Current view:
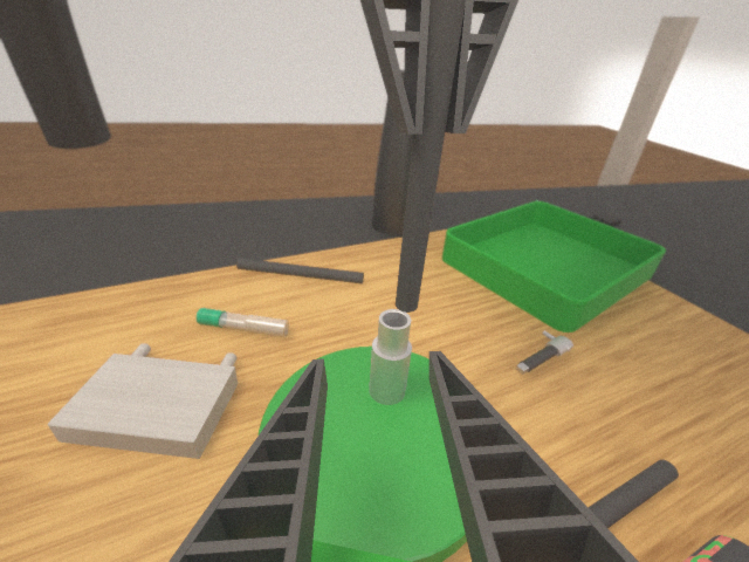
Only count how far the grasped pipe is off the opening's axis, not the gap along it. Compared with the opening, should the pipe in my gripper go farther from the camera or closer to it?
It should go farther from the camera.
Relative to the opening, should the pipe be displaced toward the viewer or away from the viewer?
Away from the viewer
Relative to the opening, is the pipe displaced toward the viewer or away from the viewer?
Toward the viewer
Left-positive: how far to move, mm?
3.8 mm
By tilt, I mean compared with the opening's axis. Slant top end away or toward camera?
away
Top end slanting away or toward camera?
toward
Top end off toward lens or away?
toward
